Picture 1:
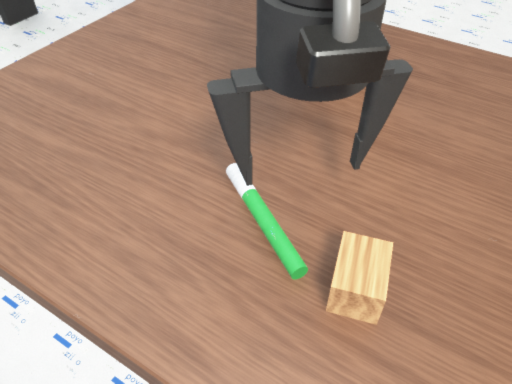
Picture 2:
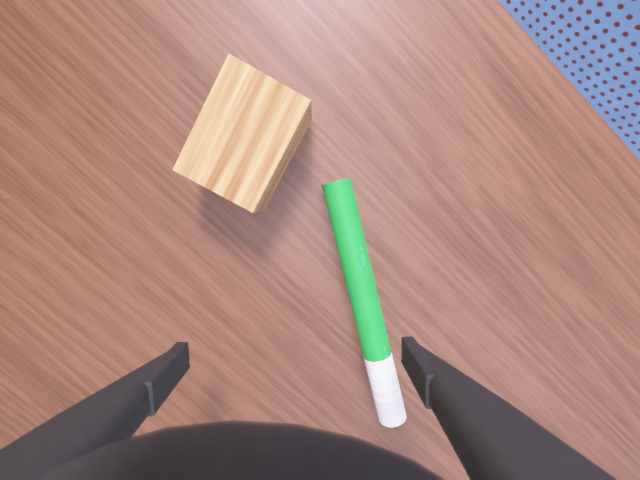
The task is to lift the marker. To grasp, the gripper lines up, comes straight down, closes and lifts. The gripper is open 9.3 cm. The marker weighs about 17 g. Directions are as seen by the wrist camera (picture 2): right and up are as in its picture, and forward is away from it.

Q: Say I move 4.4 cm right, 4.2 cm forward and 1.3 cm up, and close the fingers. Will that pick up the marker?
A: Yes.
